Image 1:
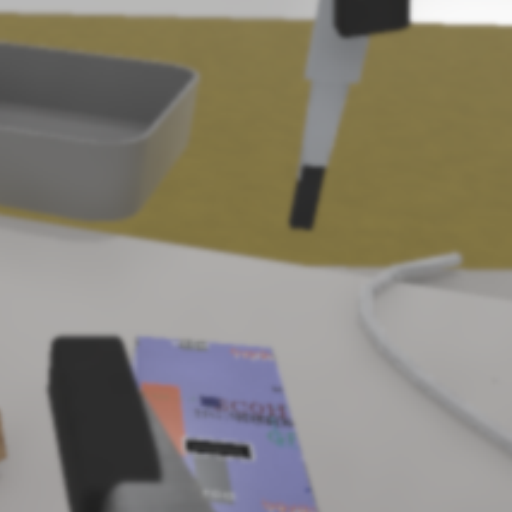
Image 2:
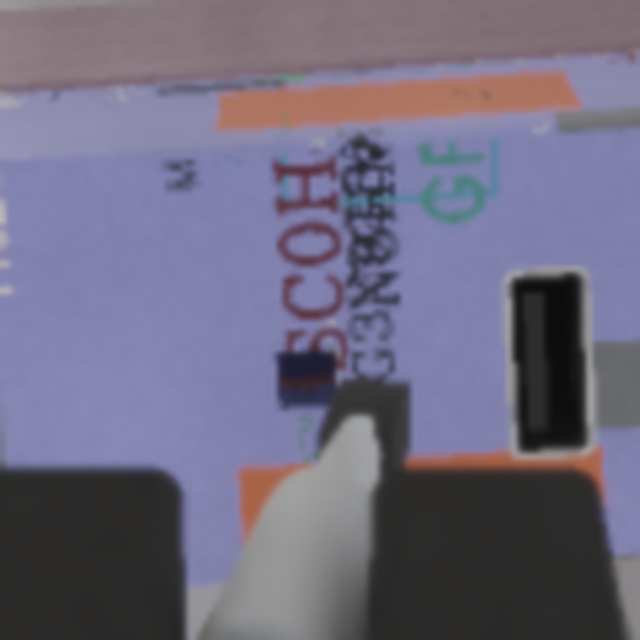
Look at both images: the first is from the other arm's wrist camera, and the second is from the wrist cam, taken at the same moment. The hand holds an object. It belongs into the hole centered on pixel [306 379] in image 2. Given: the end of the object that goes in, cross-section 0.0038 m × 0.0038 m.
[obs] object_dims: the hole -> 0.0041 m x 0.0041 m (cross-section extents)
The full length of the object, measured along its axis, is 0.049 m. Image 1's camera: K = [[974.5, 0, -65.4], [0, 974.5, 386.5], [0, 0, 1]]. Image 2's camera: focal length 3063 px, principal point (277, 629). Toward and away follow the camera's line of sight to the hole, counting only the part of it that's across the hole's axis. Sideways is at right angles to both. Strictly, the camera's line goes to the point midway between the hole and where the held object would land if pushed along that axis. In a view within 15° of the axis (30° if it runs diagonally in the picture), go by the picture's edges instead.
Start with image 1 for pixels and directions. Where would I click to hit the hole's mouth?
(210, 401)
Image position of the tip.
(300, 227)
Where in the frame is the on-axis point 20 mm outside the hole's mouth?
(228, 316)
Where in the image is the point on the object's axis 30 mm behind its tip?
(337, 52)
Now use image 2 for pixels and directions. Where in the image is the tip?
(375, 413)
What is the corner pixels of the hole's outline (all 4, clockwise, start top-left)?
(275, 352), (334, 348), (338, 406), (279, 409)
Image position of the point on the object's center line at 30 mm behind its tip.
(311, 584)
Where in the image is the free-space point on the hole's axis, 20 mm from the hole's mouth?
(309, 459)
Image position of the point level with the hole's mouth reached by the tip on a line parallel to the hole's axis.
(357, 253)
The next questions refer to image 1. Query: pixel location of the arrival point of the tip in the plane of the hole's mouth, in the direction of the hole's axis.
(254, 416)
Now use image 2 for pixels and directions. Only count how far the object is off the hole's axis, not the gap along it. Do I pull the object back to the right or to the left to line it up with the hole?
left
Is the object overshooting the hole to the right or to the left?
right
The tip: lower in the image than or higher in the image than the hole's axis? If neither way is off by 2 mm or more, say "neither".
higher
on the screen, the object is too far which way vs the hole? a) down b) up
b
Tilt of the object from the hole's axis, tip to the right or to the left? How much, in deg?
right, 7°
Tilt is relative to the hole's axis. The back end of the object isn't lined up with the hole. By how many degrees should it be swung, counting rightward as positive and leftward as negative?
+7°
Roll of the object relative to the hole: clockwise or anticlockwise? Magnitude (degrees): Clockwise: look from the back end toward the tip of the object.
clockwise, 4°
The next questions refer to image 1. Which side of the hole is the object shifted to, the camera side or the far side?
The camera side, 2.0 mm.
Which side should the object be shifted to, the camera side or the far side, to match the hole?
The far side, 2.0 mm.
